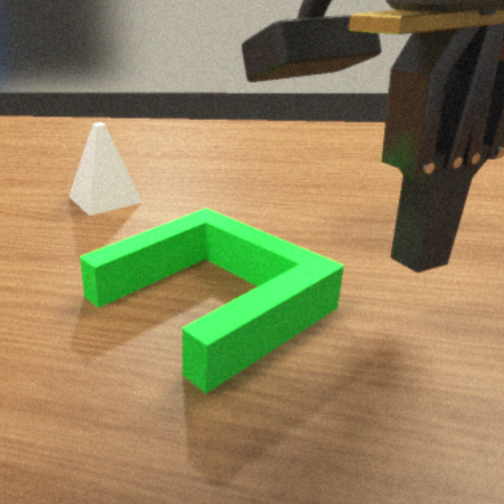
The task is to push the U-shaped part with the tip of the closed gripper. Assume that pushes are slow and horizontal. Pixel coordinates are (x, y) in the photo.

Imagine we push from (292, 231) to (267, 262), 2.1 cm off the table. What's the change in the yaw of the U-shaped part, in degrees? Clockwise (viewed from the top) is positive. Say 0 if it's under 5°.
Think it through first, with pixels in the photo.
In the photo, it goes mostly down.
The center of mass is at (220, 275). Projected to the push's height, it's at (220, 263).
The push's line passes right of the center of mass.
Pushing down, right of the center of mass, turns it clockwise.
Answer: 17
